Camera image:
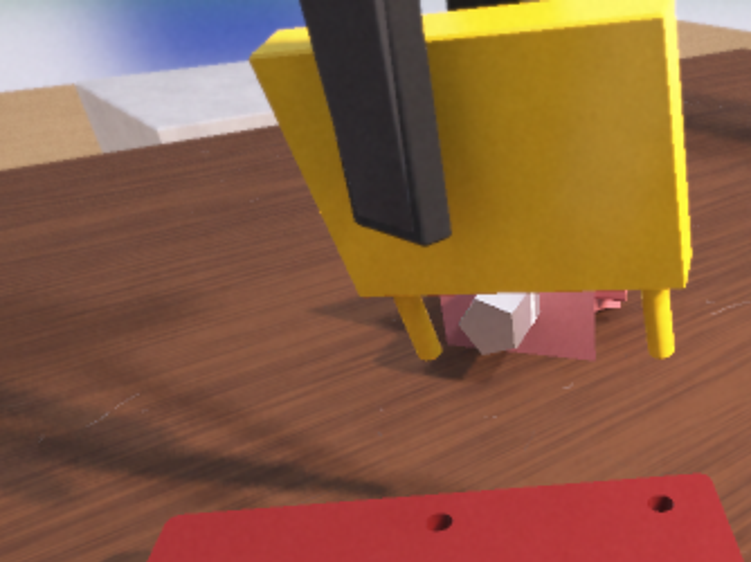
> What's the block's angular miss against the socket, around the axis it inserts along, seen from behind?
18.2 degrees clockwise
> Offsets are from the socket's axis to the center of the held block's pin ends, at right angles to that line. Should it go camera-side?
Yes.
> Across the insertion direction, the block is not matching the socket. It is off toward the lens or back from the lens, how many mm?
Back from the lens, 9.9 mm.
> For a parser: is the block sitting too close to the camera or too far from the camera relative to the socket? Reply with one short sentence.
It is too far from the camera.
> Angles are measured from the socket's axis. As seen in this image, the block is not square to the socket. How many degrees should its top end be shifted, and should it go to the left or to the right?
9.5 degrees, to the right
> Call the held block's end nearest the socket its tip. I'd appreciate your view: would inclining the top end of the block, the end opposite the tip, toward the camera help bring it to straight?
No
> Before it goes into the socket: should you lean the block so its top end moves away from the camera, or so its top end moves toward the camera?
away
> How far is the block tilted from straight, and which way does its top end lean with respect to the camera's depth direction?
9.1 degrees, top end toward the camera
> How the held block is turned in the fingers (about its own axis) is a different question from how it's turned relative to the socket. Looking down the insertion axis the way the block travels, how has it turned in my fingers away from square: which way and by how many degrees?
Counterclockwise, 26.2 degrees
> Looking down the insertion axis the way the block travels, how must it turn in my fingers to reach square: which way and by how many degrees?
Clockwise, 26.2 degrees
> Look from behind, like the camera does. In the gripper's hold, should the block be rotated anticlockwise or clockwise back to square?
It should be rotated clockwise by 26.2 degrees.
